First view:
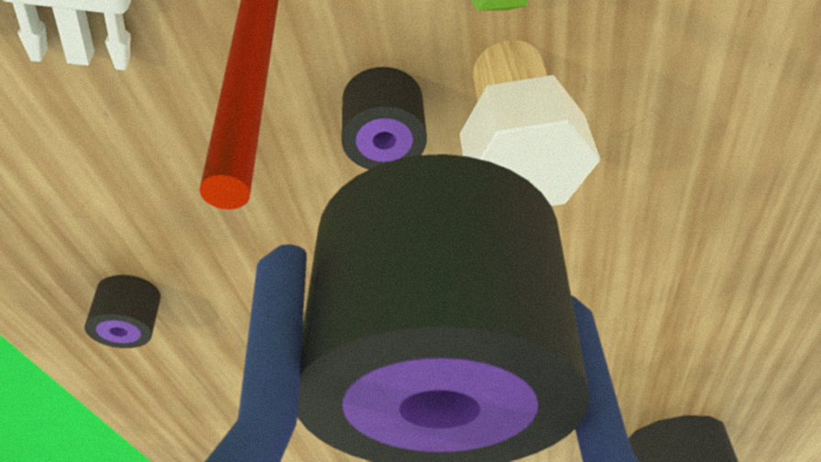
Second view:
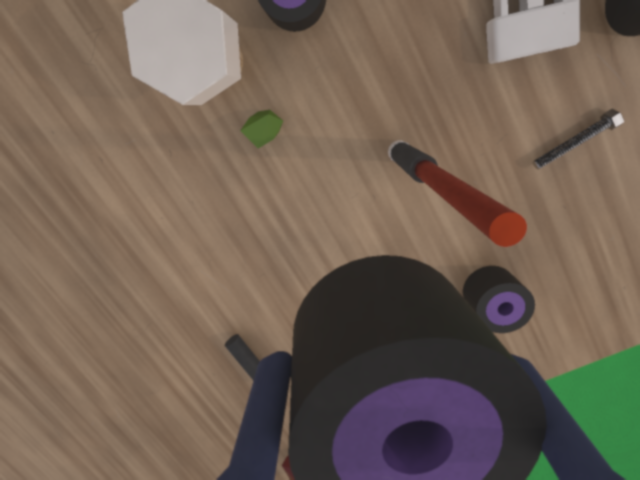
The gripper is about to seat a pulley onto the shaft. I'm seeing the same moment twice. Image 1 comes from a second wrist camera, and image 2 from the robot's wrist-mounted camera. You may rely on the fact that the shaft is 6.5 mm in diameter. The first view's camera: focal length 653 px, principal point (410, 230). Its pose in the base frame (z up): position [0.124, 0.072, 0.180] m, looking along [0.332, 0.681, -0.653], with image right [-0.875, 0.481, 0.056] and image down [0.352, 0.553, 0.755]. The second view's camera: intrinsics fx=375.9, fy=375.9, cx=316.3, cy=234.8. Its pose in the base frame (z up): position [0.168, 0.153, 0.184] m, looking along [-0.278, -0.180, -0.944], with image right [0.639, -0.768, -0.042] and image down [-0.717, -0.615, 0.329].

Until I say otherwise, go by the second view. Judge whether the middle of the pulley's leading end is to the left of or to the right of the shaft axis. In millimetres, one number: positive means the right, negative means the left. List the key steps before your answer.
Leading end at (378, 332), shaft at (508, 229)
Gap along the axis ≈ 12.8 mm
Pushed straight on, it lands at (371, 294)
Its miss has a component of 129.0 px to the left
Scale that way ≈ 5.48 px/mm
Offset = 129.0 / 5.48 = 23.5 mm
Answer: -23.5
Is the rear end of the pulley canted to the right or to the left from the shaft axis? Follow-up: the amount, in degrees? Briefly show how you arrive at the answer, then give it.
Leading end at (378, 332)
20 mm back along its center line: (414, 437)
If it were straight, that would be at (399, 437)
The difference has a component of 14.7 px to the right
At about 9.23 px/mm, that's 14.7 / 9.23 = 1.6 mm
Its rear end leans asin(1.6 / 20) = 5° that way, so its leading end points to the left
Answer: 5° right
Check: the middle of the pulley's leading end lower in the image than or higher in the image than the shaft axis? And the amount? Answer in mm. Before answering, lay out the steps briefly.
Leading end at (378, 332), shaft at (508, 229)
Gap along the axis ≈ 12.8 mm
Pushed straight on, it lands at (371, 294)
Its miss has a component of 67.0 px toward the bottom of the picture
Scale that way ≈ 5.02 px/mm
Offset = 67.0 / 5.02 = 13.3 mm
Answer: 13.3 mm lower
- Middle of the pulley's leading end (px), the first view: (437, 240)
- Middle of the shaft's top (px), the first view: (225, 192)
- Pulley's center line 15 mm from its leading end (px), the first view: (438, 352)
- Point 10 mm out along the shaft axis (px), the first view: (214, 252)
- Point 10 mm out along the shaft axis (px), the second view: (536, 250)
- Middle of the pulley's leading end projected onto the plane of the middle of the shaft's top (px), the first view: (429, 163)
